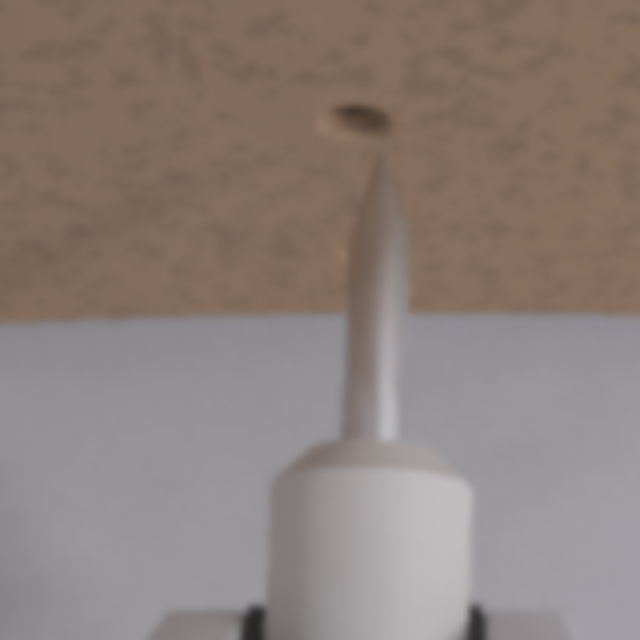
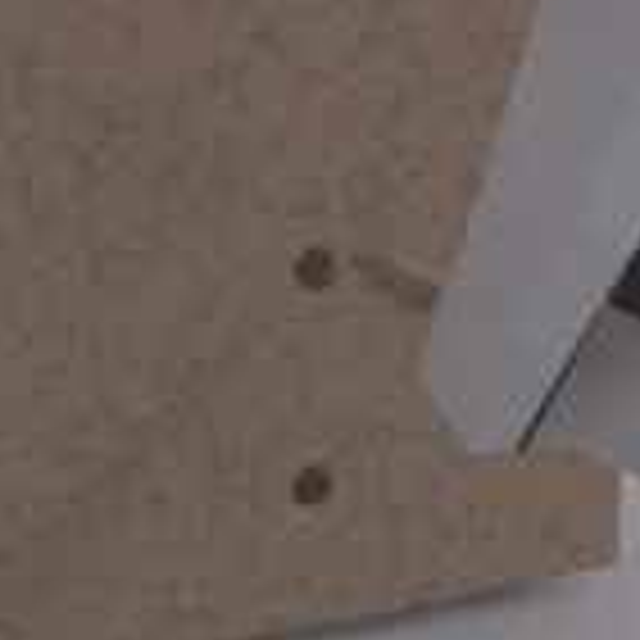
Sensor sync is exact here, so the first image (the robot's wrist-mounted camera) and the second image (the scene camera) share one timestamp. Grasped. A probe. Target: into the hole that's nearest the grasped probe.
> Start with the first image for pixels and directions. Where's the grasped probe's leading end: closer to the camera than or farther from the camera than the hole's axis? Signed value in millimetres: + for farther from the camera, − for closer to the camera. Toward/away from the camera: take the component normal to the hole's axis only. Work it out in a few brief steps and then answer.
The first image: tip at (383, 153), hole at (355, 123)
The second image: tip at (351, 258), hole at (315, 271)
Let g be the gap along the axis, d the offset away from the first image's camera, and s the offset to the right in the first image
s ≈ 1.7 mm
In the first image it looks 1.8 mm out along the axis: 0.88 g + 0.47 d = 1.8
In the second image it looks -2.2 mm across the axis (down is positive): 0.93 d - 0.37 s = -2.2
Solving: g = 2.9 mm, d = -1.7 mm
Answer: -1.7
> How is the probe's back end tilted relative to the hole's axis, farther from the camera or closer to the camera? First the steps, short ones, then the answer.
If it were straight, the probe would be seen about 63° from end-on
It's seen about 66° from end-on
Its back end leans 66 - 63 = 3° farther from the camera, so its tip points closer to the camera
Answer: Farther
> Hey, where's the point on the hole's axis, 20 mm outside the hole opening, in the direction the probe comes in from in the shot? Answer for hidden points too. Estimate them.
(349, 437)
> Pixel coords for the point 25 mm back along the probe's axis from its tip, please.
(367, 572)
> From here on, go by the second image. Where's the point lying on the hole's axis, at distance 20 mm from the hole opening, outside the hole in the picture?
(449, 322)
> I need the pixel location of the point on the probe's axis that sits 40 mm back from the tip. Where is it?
(627, 392)
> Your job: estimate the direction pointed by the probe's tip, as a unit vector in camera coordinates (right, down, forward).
[-0.48, -0.28, 0.83]
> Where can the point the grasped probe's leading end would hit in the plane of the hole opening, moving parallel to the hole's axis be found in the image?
(333, 251)
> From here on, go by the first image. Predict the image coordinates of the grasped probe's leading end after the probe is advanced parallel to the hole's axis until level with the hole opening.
(384, 111)
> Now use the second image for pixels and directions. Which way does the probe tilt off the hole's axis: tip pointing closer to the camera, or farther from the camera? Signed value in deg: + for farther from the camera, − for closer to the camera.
0
